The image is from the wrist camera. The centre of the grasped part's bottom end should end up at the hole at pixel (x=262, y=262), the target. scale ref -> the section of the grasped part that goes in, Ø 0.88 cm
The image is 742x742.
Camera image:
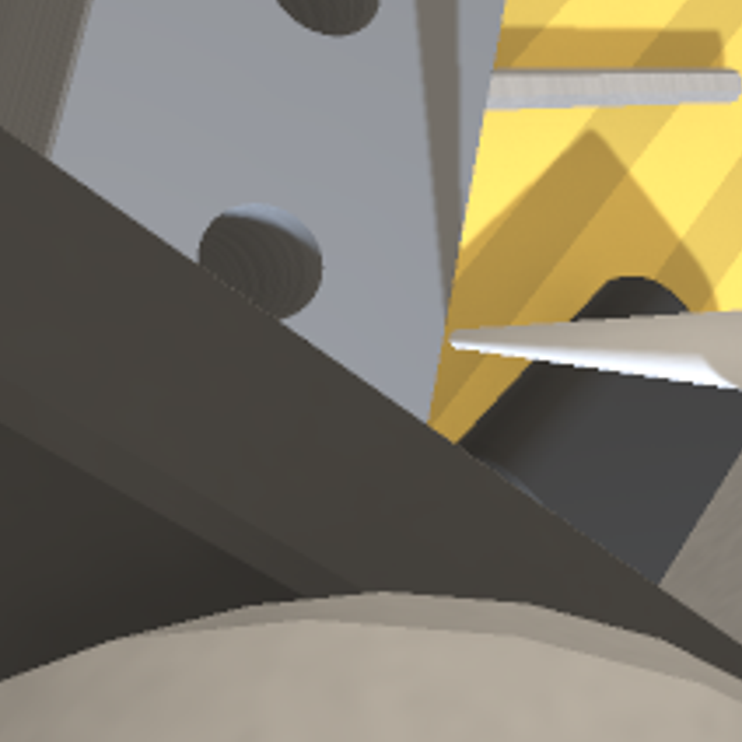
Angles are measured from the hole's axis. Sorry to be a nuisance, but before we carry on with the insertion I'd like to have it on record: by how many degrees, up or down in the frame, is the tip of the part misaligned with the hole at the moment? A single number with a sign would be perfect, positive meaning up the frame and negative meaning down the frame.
+8.7°
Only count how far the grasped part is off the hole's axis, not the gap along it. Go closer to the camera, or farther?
Closer.
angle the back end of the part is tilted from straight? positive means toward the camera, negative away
-6.4°
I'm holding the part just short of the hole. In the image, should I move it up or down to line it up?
up
